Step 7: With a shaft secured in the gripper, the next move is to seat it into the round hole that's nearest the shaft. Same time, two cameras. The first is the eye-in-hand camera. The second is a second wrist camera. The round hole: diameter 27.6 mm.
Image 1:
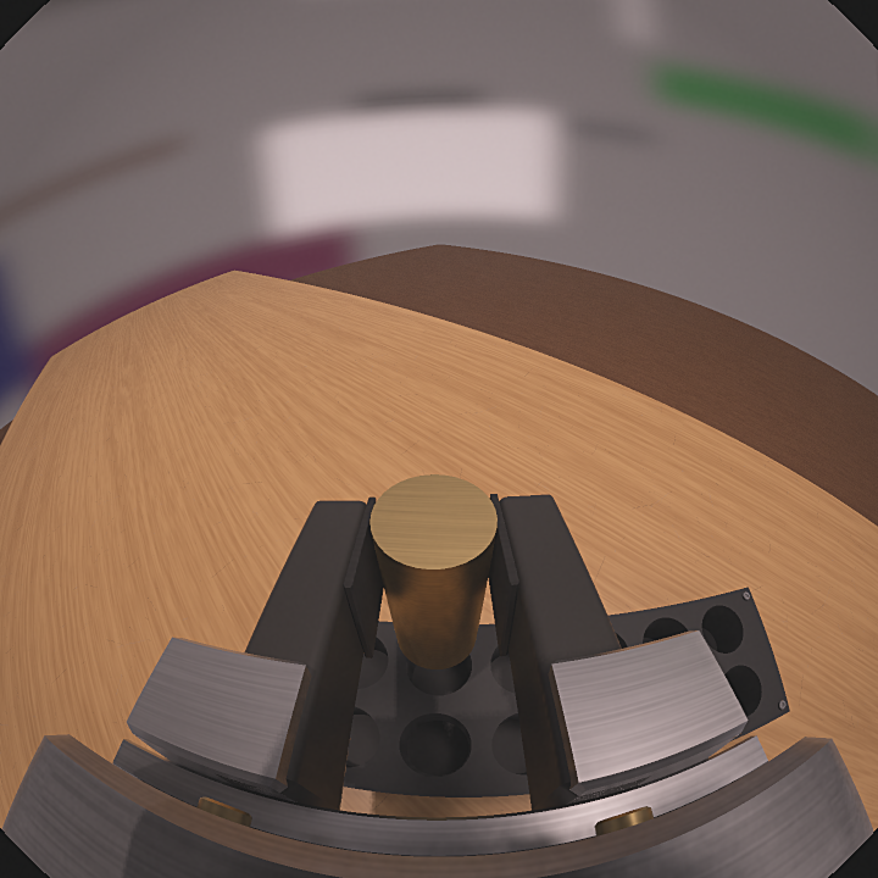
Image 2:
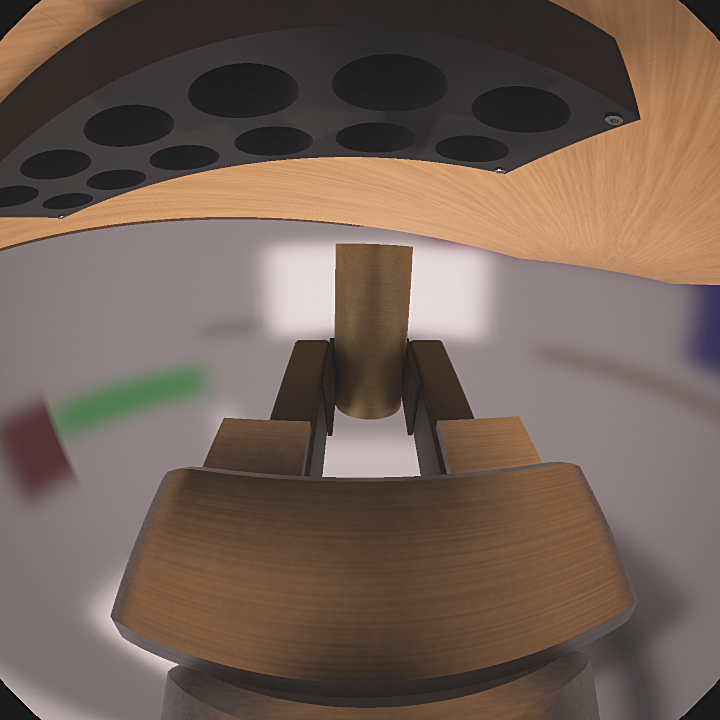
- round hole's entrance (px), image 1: [438, 665]
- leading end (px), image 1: [436, 633]
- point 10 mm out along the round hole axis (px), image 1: [438, 658]
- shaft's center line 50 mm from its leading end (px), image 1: [434, 543]
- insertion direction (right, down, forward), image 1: [0.03, 0.78, 0.63]
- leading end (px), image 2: [374, 244]
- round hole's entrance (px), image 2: [375, 139]
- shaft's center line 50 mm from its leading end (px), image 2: [369, 380]
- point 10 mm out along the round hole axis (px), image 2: [376, 164]
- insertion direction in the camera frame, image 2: [0.00, -0.95, -0.31]
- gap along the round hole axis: 39 mm
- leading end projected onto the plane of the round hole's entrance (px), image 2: [374, 139]
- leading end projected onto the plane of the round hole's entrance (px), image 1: [440, 664]
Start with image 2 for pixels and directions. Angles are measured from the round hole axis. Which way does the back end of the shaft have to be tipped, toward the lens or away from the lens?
Toward the lens
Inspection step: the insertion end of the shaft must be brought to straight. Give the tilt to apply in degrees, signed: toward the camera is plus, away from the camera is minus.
-3°
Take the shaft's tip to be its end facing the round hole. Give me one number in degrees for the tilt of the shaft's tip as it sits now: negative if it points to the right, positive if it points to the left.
-2°
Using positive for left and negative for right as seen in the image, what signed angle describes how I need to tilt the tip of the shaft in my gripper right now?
2°
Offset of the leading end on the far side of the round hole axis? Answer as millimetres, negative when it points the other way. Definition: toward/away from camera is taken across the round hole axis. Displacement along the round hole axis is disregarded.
0
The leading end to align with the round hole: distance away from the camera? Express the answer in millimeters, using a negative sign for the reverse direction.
0
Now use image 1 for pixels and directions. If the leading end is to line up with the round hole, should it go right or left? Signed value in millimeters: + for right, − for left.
-1
